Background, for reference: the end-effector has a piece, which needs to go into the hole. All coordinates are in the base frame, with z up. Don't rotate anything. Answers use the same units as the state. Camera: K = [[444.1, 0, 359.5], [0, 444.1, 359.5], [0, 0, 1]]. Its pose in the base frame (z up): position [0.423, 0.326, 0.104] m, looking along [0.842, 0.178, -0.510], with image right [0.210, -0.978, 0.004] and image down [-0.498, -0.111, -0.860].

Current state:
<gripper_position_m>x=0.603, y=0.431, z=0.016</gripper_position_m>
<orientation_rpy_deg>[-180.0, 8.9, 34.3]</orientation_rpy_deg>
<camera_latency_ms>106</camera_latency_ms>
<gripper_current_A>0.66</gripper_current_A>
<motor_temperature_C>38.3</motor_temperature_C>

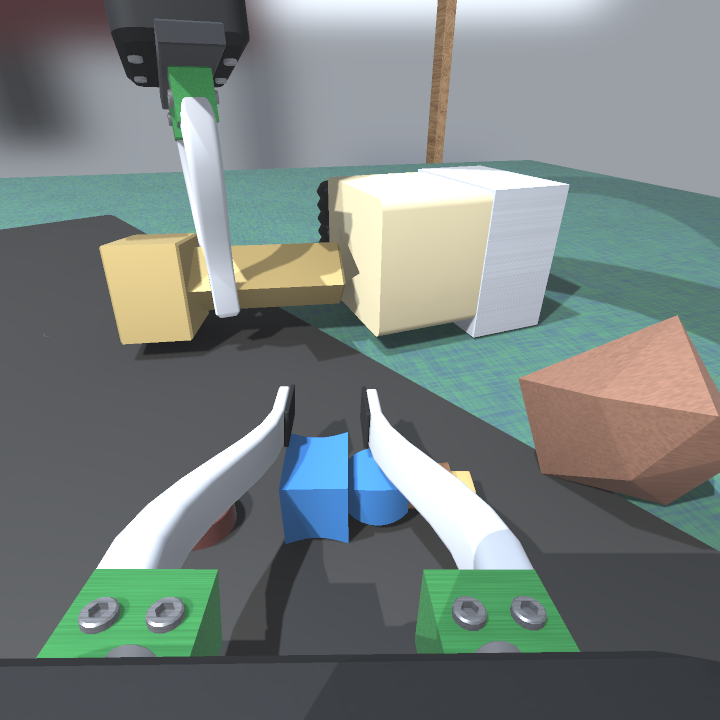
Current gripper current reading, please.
0.66 A
